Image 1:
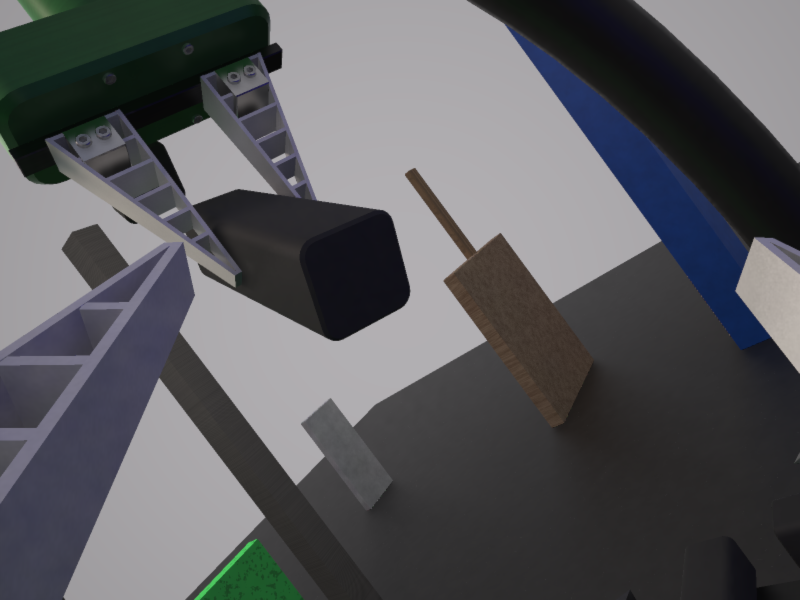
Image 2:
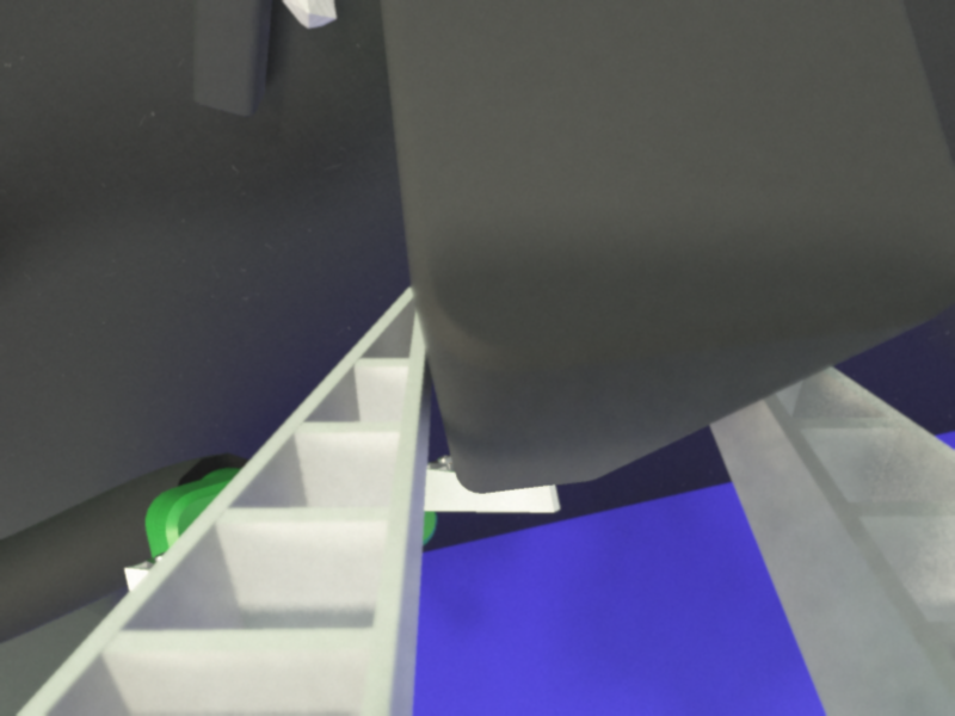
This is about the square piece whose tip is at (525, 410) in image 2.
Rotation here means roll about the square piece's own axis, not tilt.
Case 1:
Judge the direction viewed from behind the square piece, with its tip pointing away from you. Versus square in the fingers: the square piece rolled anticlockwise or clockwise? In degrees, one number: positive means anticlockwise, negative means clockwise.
6
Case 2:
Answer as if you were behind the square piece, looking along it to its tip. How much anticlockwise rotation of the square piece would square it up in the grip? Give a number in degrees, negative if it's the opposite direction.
-6
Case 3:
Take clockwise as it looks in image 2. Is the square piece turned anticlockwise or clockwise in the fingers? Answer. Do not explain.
anticlockwise
